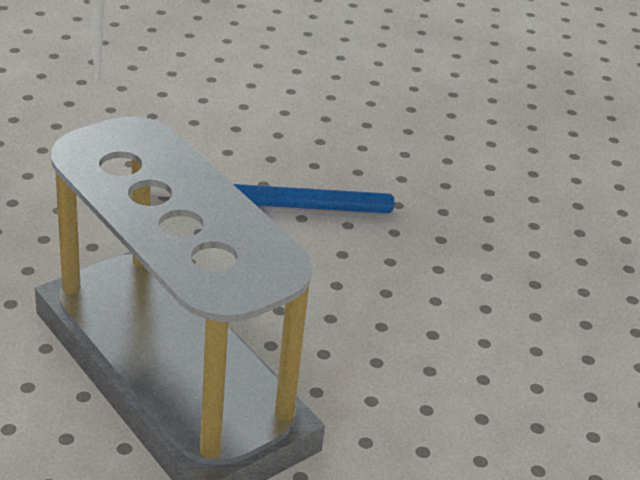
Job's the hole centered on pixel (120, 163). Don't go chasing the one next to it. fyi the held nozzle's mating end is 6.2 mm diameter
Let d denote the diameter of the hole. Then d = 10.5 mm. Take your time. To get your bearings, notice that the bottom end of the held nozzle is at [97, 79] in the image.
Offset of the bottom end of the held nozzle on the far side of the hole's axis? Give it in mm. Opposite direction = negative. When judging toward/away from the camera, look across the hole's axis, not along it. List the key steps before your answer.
Leading end at [97, 79], hole at [120, 163]
Gap along the axis ≈ 25.3 mm
Pushed straight in, it lands at [100, 169]
Its miss has a component of 5.5 px closer to the camera
Scale that way ≈ 2.38 px/mm
Offset = 5.5 / 2.38 = 2.3 mm
=> -2.3
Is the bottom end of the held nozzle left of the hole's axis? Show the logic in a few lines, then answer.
Leading end at [97, 79], hole at [120, 163]
Gap along the axis ≈ 25.3 mm
Pushed straight in, it lands at [100, 169]
Its miss has a component of 20.7 px left
Scale that way ≈ 4.16 px/mm
Offset = 20.7 / 4.16 = 5.0 mm
=> yes
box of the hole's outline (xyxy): [99, 151, 142, 176]
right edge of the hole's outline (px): [142, 163]
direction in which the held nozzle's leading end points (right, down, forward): [-0.11, 0.79, 0.60]
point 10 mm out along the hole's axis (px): [120, 129]
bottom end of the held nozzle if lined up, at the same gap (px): [119, 74]
